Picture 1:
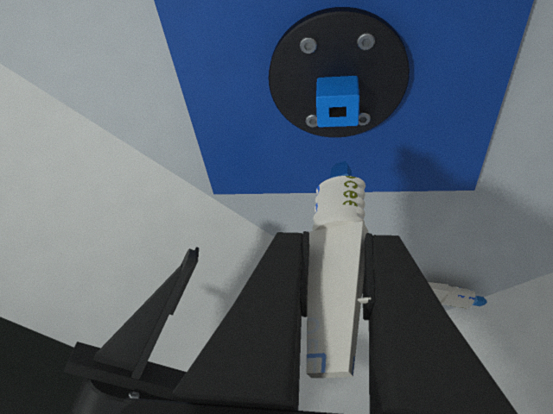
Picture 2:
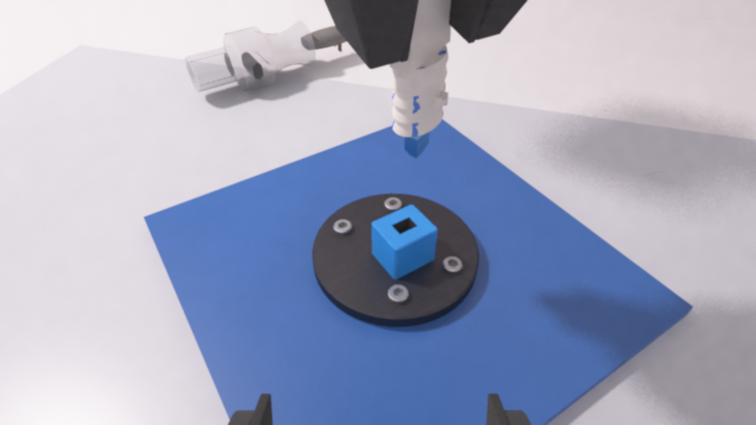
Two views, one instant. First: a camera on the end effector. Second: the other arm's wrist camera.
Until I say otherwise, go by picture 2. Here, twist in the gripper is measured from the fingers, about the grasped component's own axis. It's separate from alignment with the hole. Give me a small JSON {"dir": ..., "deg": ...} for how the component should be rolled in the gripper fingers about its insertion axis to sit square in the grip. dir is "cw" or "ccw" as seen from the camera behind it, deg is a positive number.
{"dir": "cw", "deg": 24}

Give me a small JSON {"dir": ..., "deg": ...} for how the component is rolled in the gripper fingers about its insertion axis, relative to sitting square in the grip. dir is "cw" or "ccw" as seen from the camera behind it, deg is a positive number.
{"dir": "ccw", "deg": 24}

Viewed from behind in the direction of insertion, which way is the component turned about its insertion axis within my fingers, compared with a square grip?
Anticlockwise

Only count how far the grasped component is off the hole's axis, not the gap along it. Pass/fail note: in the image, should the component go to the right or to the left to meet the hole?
To the left

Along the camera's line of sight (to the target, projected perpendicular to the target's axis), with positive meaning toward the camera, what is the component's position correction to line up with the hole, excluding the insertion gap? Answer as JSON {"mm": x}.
{"mm": -1}

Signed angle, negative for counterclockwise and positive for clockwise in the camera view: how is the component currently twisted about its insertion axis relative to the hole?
-21°

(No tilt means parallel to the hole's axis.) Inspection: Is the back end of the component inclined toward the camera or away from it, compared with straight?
The back end is inclined 4° toward the camera.

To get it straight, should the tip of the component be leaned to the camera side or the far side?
Lean it 4° to the camera side.
